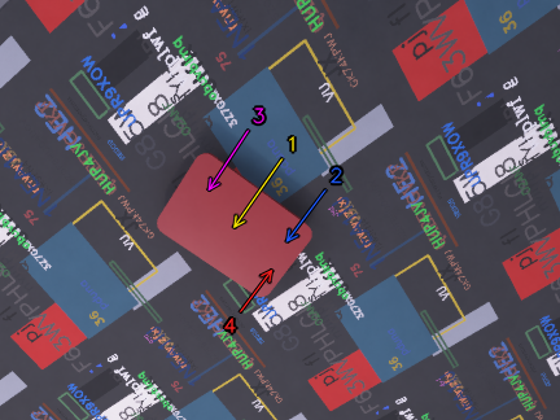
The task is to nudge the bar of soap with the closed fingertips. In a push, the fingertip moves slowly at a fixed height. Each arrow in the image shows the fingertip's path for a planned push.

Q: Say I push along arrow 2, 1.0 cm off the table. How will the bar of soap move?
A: It slides, and turns clockwise by about 20° (seen from above).

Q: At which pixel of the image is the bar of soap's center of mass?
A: (234, 225)

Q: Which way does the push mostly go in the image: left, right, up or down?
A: down

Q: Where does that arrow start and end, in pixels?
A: From (325, 190) to (287, 240)
